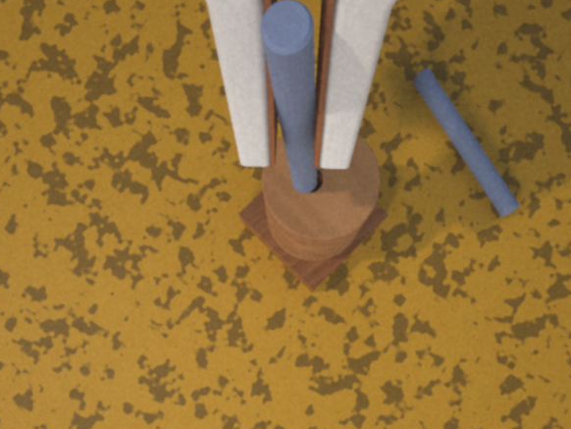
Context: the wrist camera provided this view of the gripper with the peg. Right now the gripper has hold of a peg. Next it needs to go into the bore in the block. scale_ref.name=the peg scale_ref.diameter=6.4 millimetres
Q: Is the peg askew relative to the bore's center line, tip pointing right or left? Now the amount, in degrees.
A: 4° right

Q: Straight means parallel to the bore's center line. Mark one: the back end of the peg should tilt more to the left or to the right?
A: right

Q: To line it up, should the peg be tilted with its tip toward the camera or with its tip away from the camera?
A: Tilt it 4° with its tip toward the camera.

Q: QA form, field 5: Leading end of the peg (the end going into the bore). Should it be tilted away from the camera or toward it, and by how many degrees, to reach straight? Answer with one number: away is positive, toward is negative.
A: -4°

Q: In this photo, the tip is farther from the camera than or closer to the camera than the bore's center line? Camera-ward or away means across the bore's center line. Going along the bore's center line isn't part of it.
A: closer

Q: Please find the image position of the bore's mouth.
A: [310, 179]

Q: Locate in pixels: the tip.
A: [304, 181]

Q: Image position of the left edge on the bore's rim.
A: [297, 177]

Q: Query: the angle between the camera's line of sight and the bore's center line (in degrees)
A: 22

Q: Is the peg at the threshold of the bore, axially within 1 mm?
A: yes

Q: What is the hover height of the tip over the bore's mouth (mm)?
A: 0

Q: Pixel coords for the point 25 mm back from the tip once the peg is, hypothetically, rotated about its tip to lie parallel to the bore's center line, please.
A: [310, 131]

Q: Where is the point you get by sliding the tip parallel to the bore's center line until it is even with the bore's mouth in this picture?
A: [304, 181]

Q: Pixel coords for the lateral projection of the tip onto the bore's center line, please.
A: [310, 178]

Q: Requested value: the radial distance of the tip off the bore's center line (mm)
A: 2
